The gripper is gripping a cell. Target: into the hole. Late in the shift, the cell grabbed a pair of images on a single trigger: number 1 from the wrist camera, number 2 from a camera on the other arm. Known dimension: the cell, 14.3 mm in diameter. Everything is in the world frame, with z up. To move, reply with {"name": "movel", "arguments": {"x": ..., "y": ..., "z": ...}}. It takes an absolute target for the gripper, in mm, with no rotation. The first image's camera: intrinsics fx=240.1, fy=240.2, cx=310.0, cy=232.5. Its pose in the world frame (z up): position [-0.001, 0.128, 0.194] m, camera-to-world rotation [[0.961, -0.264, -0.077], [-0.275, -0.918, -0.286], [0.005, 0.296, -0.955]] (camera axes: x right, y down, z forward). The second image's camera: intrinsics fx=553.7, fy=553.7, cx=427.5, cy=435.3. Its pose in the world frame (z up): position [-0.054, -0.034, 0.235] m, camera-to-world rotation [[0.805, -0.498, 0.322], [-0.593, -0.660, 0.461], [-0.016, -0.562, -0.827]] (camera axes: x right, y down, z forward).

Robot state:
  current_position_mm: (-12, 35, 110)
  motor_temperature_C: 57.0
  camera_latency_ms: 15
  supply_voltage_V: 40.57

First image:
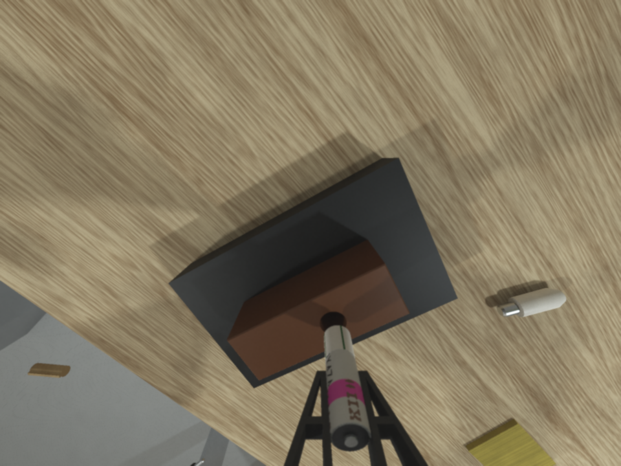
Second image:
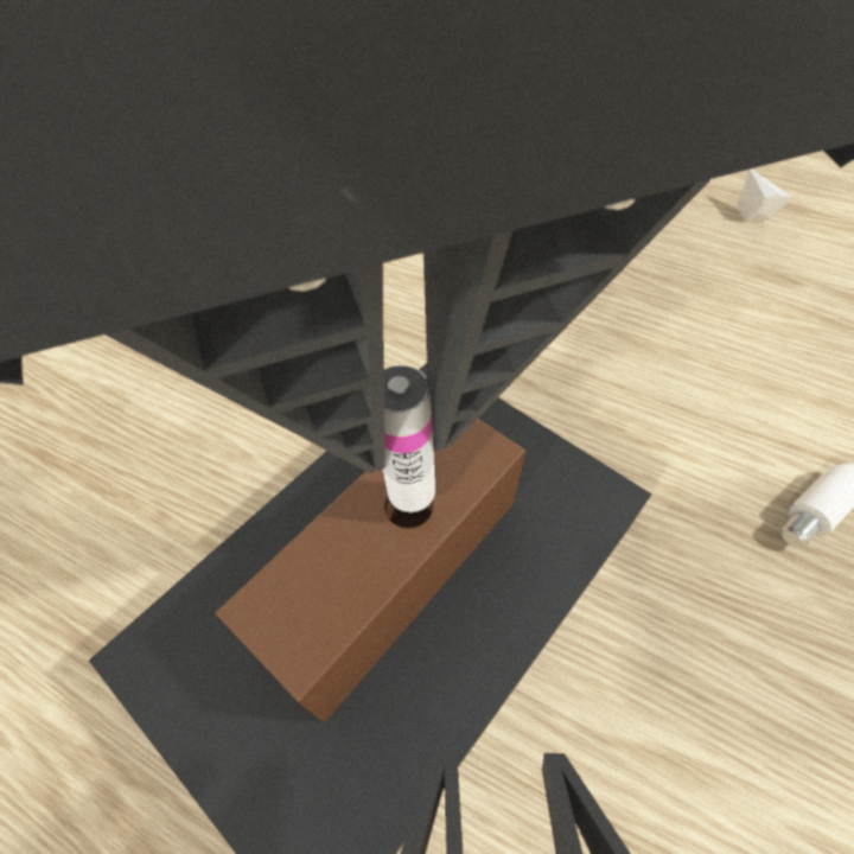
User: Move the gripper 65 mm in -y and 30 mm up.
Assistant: {"name": "movel", "arguments": {"x": -12, "y": -30, "z": 140}}

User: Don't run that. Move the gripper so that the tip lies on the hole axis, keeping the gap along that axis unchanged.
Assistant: {"name": "movel", "arguments": {"x": -13, "y": 36, "z": 110}}
